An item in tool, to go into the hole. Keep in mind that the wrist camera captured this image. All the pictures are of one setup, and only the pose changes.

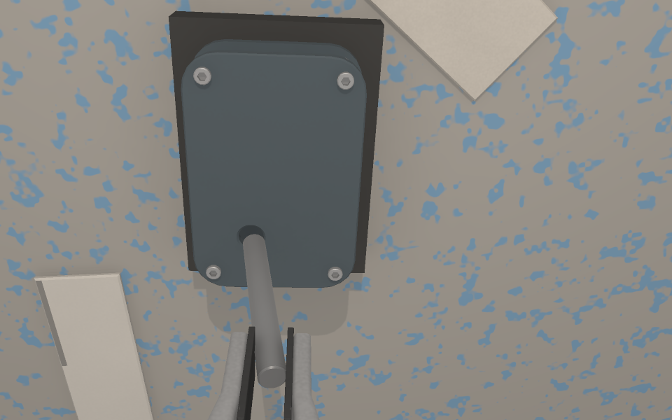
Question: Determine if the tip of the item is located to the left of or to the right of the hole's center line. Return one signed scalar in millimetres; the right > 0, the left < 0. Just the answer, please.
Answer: 1
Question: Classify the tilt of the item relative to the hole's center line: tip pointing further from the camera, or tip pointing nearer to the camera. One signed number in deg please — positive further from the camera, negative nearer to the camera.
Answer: -1
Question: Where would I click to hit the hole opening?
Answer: (251, 237)

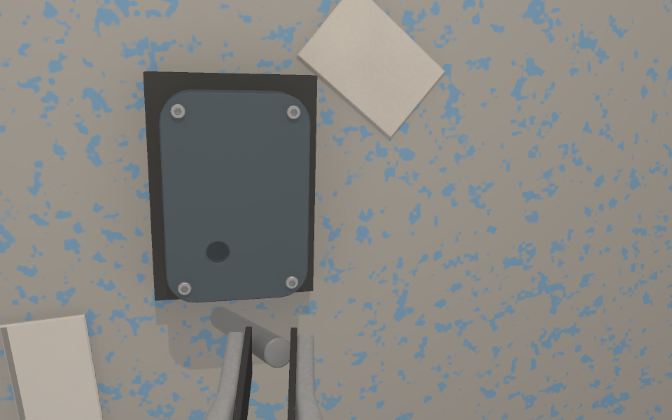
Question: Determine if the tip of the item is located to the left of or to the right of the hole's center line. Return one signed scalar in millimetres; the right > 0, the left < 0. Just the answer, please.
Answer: -1
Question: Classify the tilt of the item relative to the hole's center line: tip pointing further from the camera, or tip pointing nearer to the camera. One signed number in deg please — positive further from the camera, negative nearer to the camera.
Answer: 15
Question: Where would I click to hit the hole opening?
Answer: (218, 253)

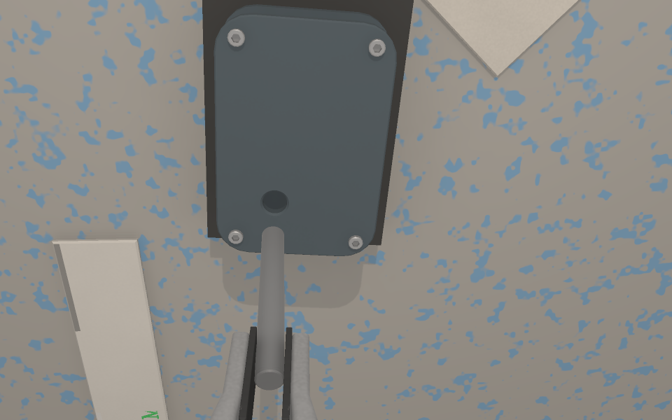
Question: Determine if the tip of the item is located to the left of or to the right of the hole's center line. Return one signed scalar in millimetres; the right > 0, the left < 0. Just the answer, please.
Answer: 0
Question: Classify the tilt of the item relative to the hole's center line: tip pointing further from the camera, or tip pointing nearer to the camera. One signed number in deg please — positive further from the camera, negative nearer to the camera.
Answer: -5
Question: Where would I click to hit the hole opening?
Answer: (274, 203)

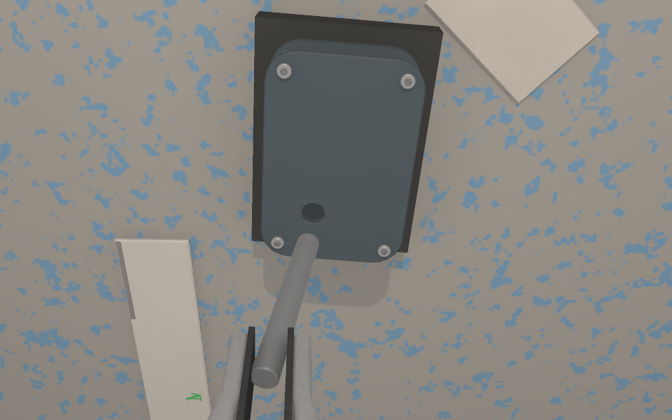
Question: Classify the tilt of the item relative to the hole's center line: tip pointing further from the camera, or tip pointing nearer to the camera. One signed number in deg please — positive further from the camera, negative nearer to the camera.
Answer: -2
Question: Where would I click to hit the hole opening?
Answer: (312, 214)

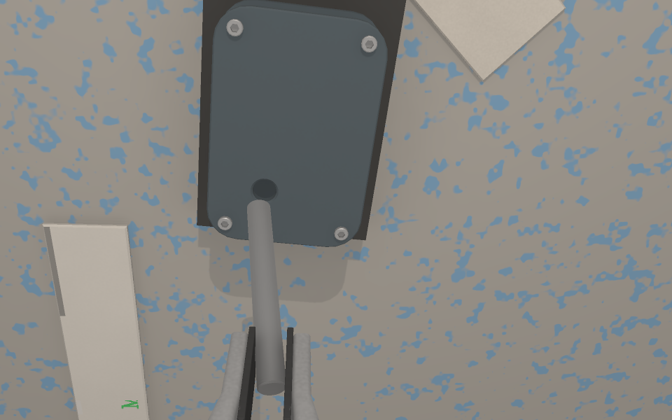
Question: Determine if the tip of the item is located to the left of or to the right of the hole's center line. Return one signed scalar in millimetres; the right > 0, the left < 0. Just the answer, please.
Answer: -1
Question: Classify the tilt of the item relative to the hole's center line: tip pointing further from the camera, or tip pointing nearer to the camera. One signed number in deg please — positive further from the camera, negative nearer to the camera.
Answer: -20
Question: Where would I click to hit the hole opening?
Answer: (264, 191)

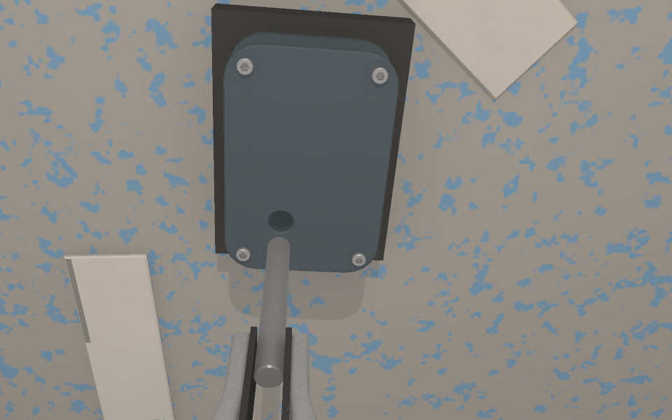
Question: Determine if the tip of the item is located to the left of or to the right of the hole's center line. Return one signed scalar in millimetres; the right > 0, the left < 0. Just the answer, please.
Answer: 0
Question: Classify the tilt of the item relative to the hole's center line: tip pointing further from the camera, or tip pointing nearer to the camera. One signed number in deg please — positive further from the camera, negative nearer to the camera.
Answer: 0
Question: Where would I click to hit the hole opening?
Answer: (280, 222)

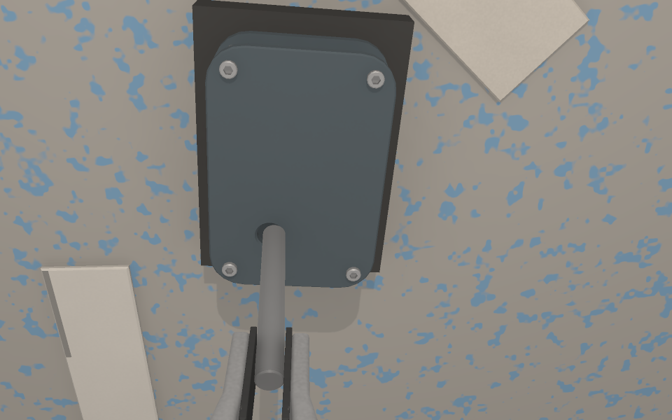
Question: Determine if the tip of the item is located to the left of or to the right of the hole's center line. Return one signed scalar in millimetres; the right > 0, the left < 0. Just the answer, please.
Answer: 1
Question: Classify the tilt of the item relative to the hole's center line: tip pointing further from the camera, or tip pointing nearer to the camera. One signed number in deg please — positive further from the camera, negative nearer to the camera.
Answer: -5
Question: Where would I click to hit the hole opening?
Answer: (269, 235)
